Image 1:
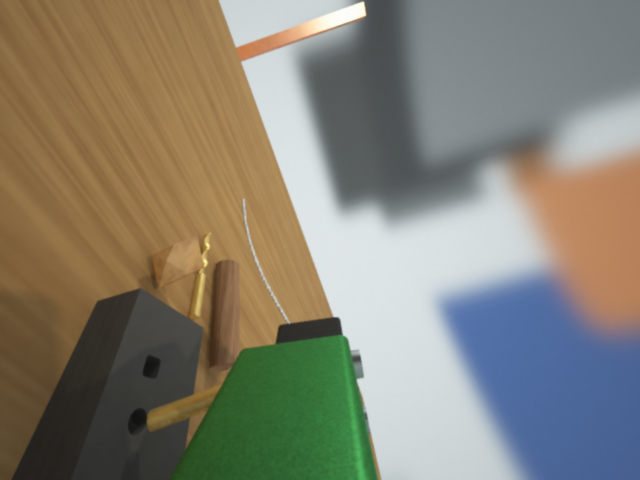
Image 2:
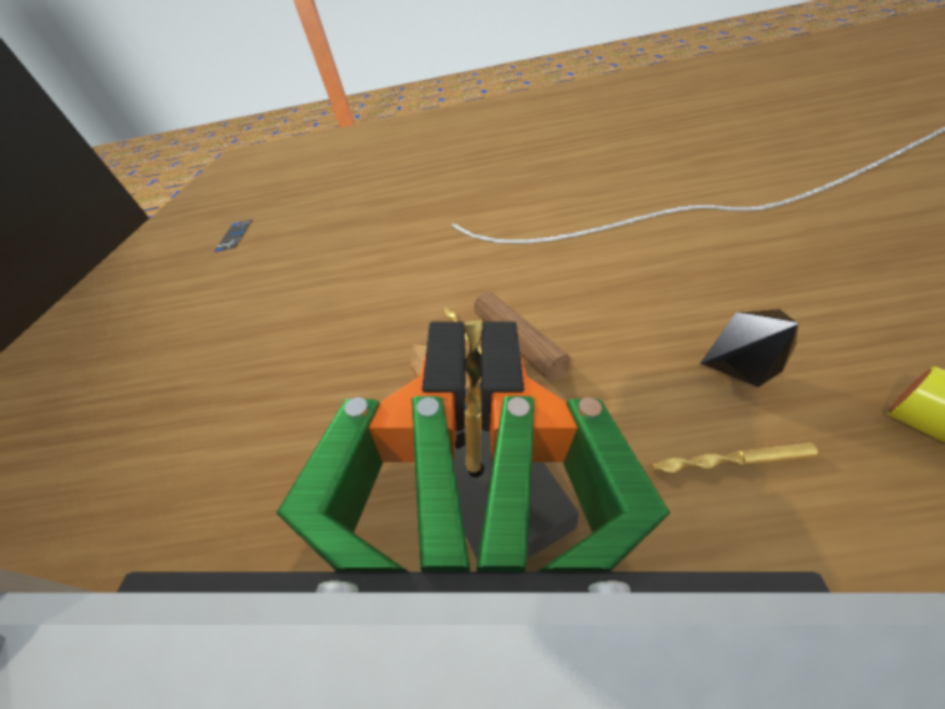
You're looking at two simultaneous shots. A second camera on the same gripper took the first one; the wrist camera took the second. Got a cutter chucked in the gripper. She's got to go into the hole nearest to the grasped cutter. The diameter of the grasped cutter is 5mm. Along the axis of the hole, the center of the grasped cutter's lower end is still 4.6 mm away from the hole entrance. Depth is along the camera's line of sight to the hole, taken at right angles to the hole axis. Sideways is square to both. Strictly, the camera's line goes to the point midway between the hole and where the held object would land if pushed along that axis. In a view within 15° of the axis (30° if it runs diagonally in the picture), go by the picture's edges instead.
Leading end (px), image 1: (150, 421)
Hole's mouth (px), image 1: (137, 421)
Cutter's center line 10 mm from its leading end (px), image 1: (190, 406)
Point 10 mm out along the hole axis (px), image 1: (172, 412)
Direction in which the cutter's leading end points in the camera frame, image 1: [-0.95, 0.24, -0.22]
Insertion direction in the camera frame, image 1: [-0.96, 0.28, 0.06]
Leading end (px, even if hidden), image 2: (473, 467)
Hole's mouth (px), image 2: (476, 469)
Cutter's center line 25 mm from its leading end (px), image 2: (473, 411)
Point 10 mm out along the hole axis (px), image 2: (472, 456)
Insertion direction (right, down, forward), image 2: [0.15, 0.68, 0.72]
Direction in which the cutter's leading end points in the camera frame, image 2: [0.00, 0.84, 0.54]
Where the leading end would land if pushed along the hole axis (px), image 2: (475, 472)
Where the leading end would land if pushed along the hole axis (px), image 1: (134, 425)

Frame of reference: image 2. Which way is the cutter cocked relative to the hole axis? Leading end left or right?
Left

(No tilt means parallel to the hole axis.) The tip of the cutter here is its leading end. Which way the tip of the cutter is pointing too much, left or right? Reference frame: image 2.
It points too much to the left.

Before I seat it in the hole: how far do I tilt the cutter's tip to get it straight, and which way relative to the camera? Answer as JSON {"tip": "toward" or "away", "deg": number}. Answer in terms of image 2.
{"tip": "away", "deg": 12}

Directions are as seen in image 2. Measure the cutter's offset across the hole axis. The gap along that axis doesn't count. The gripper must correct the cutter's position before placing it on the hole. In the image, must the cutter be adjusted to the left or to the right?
To the right

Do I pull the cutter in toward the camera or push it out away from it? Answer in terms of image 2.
Push it out away from the camera, 1.1 mm.

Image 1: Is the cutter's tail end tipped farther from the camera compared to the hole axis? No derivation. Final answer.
Yes

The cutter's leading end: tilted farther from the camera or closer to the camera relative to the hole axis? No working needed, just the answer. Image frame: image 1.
Closer

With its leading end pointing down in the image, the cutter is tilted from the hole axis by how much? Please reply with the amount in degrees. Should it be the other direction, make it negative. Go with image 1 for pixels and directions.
5
